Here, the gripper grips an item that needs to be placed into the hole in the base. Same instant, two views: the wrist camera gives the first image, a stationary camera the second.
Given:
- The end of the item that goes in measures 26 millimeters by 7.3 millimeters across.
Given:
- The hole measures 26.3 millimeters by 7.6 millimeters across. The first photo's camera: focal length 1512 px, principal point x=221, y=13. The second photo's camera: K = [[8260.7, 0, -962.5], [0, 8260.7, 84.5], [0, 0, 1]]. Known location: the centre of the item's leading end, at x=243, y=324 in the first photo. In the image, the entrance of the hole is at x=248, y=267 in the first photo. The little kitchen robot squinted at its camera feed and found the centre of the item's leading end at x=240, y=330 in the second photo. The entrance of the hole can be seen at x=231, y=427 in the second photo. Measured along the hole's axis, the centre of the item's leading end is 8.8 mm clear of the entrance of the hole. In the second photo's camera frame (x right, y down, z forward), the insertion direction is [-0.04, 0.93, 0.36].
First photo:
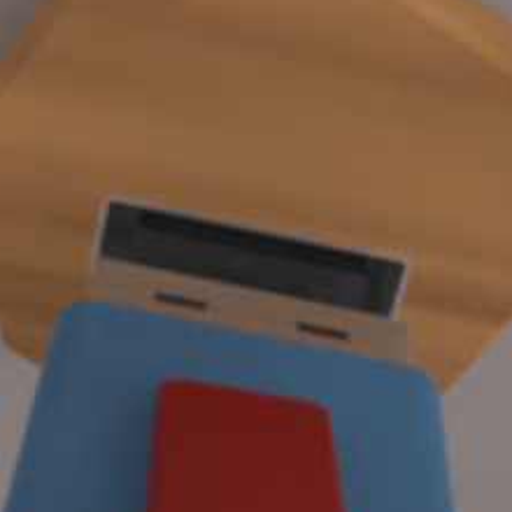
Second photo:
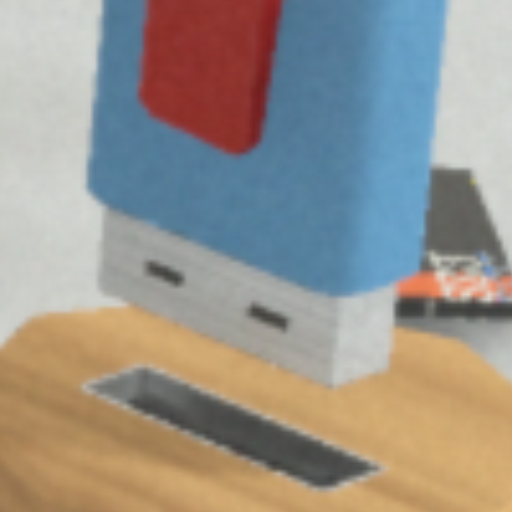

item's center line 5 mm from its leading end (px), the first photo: x=241, y=361
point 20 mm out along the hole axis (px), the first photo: x=238, y=410
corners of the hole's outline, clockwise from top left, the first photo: x=109, y=199, x=406, y=262, x=385, y=334, x=93, y=273
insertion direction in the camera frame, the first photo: [0.05, -0.38, 0.92]
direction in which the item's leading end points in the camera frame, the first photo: [0.05, -0.38, 0.92]
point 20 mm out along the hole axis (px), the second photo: x=253, y=205
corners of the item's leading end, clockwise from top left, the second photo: x=94, y=290, x=152, y=271, x=389, y=370, x=331, y=391
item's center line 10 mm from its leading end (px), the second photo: x=251, y=218
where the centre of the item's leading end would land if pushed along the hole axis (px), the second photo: x=231, y=427
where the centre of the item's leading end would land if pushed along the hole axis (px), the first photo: x=248, y=267
